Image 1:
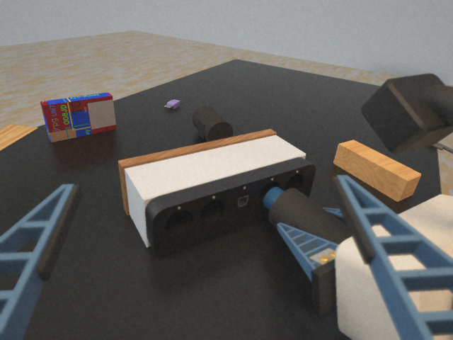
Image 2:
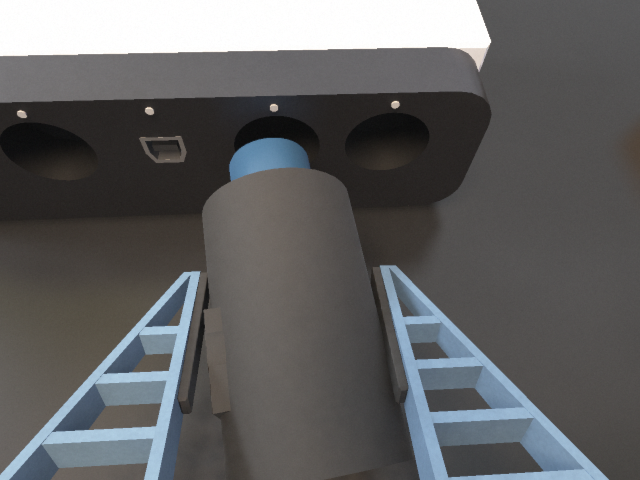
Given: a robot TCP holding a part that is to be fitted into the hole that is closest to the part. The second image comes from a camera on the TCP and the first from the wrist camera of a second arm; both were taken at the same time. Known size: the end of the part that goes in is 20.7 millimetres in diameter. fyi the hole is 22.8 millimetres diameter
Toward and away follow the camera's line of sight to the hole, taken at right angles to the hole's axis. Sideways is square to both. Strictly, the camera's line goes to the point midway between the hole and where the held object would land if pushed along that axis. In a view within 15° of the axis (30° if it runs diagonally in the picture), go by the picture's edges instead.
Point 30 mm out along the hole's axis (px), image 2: (278, 244)
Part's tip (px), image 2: (268, 161)
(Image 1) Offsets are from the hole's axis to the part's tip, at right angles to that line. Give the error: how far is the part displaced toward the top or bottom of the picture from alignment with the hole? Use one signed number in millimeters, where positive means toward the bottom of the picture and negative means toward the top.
+1.9 mm
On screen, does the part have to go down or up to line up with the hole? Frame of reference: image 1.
Up
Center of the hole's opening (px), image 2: (277, 146)
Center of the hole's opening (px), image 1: (270, 192)
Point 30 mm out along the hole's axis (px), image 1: (292, 211)
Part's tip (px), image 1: (271, 196)
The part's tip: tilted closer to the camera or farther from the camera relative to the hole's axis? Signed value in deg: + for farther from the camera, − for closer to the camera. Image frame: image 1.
-8
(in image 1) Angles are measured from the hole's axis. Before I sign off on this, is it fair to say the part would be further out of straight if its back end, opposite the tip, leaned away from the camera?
Yes
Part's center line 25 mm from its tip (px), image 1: (292, 212)
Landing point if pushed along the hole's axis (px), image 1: (267, 193)
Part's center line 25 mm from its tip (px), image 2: (283, 246)
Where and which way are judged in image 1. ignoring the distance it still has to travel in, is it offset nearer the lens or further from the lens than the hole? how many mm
nearer the lens, 1.4 mm
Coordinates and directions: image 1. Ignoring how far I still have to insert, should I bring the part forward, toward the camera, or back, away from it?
I should bring it back.
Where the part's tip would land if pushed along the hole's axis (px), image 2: (268, 148)
